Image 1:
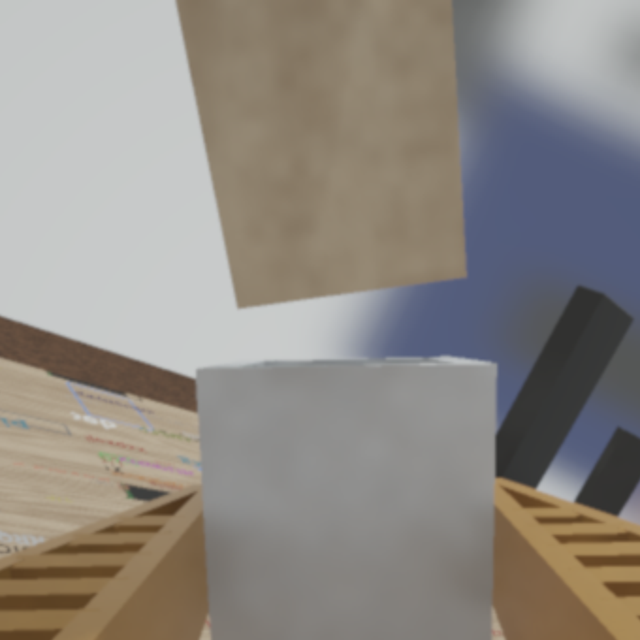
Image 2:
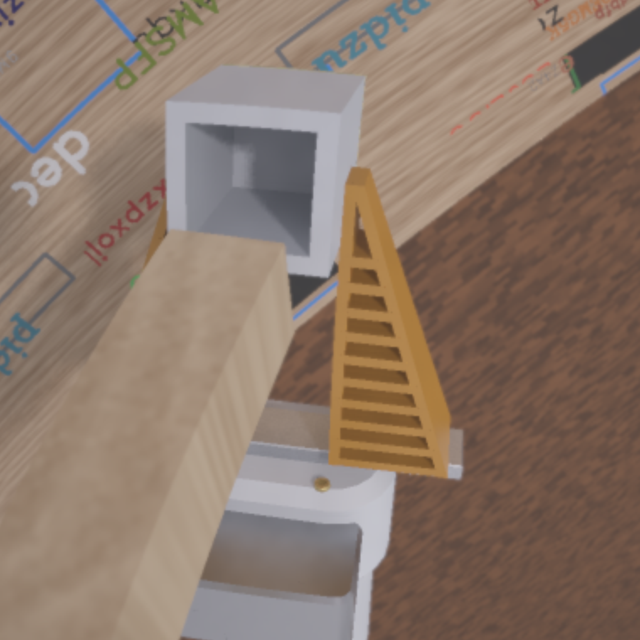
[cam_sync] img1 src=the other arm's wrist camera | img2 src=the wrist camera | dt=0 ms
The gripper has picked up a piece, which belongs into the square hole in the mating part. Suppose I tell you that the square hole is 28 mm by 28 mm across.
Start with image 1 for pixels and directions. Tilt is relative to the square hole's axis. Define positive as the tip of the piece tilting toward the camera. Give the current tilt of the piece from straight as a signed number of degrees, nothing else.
-15
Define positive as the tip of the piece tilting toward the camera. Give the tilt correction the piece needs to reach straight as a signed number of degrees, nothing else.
15
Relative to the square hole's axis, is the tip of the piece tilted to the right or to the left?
right
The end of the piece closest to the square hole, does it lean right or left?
It leans right.
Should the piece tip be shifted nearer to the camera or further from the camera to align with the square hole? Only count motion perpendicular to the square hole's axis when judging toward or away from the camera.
further
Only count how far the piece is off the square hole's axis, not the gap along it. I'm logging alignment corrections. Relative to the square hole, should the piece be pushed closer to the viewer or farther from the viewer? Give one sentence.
It should be pushed farther from the viewer.
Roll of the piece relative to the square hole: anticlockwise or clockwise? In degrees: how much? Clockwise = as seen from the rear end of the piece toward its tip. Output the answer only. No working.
2° anticlockwise
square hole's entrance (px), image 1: (346, 361)
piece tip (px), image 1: (345, 273)
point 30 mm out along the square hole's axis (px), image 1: (342, 148)
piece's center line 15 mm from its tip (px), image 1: (328, 139)
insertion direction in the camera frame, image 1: [0.02, 0.99, 0.16]
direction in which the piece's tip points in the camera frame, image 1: [0.12, 0.90, 0.42]
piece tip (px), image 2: (233, 282)
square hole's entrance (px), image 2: (247, 190)
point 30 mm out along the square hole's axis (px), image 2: (204, 250)
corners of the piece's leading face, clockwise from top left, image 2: (170, 228), (284, 243), (294, 332), (191, 316)
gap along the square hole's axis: 11 mm
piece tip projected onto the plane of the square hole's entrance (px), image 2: (247, 259)
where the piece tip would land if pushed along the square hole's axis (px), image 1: (347, 365)
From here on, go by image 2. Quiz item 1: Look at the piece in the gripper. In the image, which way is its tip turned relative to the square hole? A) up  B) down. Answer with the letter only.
A
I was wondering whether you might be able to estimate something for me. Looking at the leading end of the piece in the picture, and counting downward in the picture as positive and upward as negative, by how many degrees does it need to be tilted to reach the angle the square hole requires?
+14°
